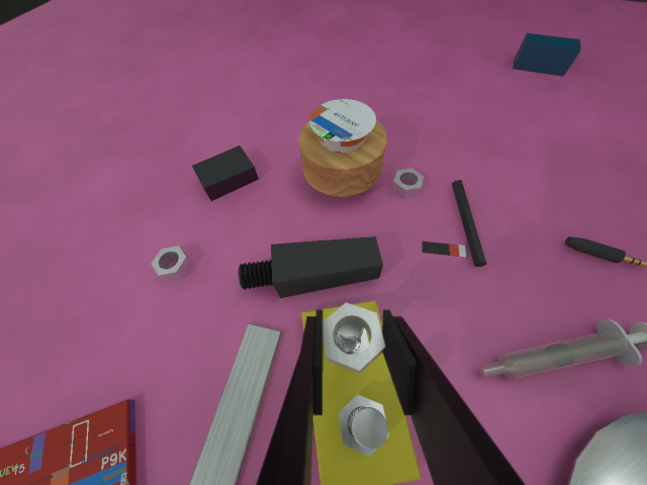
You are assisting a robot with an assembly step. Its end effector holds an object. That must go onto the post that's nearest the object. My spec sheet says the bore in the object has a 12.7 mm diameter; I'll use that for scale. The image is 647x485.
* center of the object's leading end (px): x=352, y=341
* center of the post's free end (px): x=349, y=322
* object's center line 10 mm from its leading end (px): x=352, y=334
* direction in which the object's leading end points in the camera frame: [0.10, 0.51, 0.85]
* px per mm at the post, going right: 2.6
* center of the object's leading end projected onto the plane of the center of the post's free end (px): x=352, y=342
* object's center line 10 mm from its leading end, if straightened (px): x=353, y=334

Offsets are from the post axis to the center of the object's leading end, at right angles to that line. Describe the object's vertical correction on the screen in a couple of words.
Move it up

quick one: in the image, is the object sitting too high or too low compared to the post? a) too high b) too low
b
